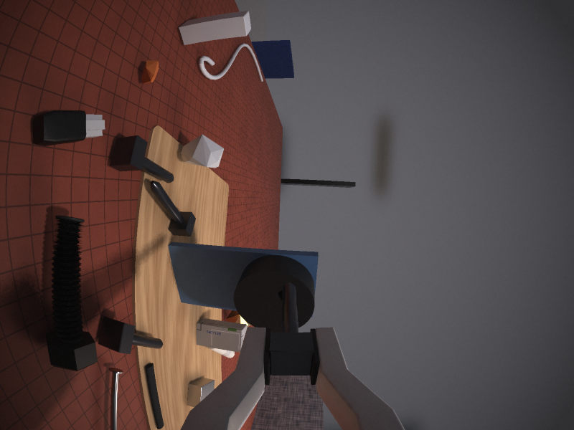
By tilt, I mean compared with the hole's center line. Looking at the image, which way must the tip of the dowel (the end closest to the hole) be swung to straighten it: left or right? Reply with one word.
right

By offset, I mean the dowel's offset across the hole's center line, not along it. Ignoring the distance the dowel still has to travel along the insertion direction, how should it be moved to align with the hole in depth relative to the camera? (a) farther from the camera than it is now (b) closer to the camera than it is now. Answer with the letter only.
a

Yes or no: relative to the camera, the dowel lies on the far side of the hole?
No

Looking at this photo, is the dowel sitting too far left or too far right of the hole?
It's sitting too far right.

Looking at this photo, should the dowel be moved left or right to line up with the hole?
It should be moved left.

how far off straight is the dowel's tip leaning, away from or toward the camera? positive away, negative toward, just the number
+3°

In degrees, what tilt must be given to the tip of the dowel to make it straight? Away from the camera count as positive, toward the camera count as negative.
-3°

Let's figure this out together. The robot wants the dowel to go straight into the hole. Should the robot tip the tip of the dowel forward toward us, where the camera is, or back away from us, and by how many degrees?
Forward toward us, 3 degrees.
